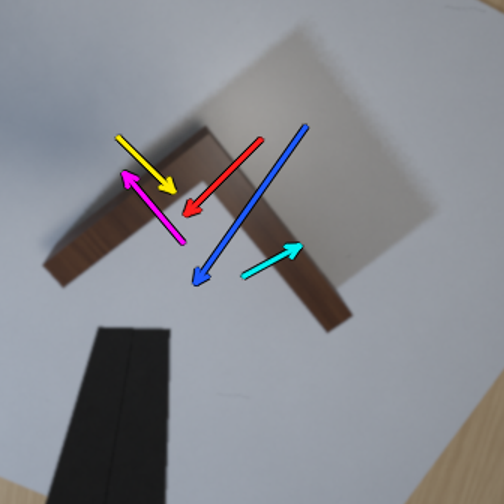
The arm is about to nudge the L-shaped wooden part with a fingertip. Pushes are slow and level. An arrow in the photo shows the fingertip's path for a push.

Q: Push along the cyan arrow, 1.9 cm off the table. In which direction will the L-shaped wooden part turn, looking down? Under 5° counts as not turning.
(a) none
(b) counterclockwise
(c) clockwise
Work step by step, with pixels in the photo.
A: The push goes from (243, 276) to (299, 246).
In the photo, it goes mostly right.
The center of mass is at (204, 222).
The push's line passes below the center of mass.
Pushing right, below the center of mass, turns it counterclockwise.
Answer: b
